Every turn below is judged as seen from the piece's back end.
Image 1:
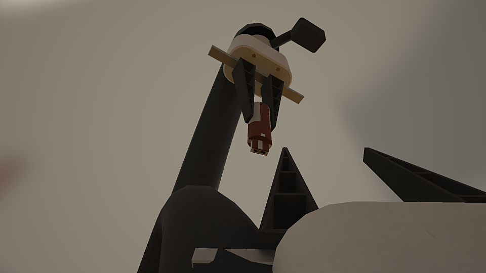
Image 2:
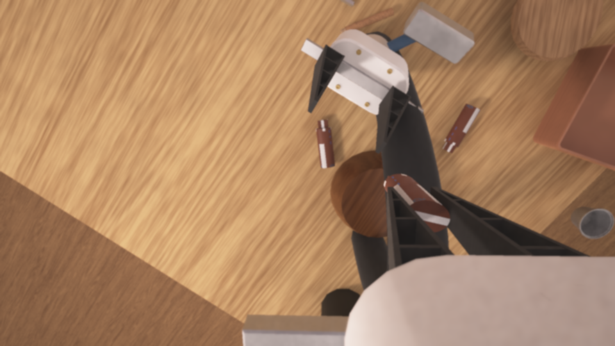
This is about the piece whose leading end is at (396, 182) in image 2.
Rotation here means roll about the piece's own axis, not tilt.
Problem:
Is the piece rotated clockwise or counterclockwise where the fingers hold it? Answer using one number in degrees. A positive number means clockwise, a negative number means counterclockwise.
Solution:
14

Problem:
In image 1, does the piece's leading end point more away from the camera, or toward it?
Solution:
Toward

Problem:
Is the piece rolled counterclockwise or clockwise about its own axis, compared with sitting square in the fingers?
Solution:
Clockwise
